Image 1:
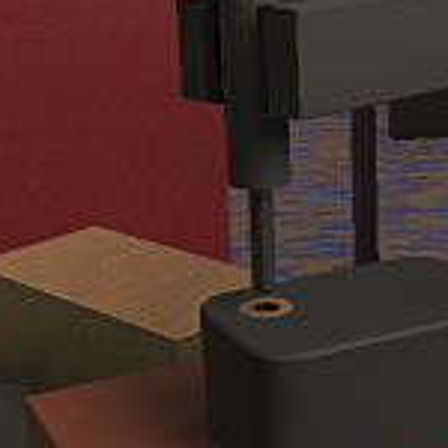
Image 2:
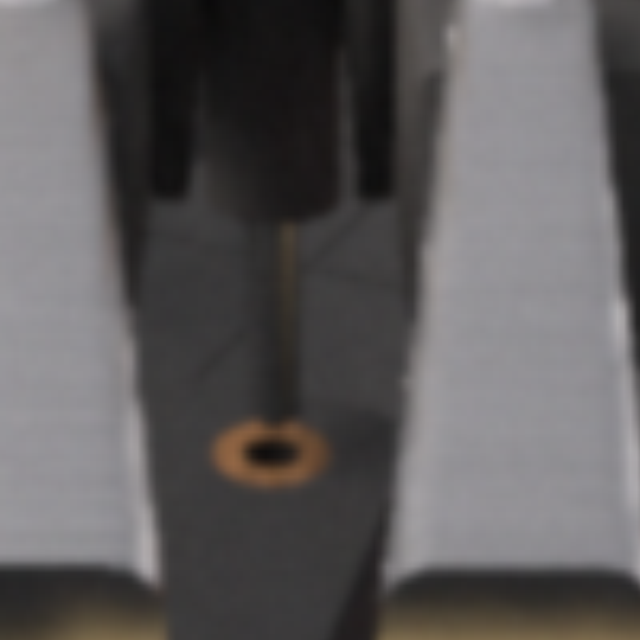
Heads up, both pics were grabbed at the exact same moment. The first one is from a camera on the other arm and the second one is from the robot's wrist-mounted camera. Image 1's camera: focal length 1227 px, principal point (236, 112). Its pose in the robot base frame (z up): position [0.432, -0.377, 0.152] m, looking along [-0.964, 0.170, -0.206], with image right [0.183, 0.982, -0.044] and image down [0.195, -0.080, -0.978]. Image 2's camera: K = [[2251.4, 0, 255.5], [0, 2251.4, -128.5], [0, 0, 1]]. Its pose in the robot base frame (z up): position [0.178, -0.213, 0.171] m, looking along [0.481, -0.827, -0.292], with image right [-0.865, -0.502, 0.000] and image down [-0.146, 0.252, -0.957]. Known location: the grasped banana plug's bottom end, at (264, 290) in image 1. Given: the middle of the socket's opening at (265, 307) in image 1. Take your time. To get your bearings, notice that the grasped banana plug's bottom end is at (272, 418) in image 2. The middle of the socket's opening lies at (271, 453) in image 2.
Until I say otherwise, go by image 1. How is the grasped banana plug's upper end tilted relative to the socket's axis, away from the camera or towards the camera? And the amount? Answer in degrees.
0 degrees
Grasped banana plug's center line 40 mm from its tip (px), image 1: (253, 42)
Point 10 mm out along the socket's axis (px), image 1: (263, 247)
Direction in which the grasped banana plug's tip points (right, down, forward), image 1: [0.05, 0.98, 0.21]
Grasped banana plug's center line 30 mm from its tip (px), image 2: (273, 38)
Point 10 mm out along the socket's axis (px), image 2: (272, 332)
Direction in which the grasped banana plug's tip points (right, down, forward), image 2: [0.00, 0.96, 0.29]
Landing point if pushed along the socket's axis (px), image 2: (272, 452)
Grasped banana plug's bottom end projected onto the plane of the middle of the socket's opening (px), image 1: (264, 307)
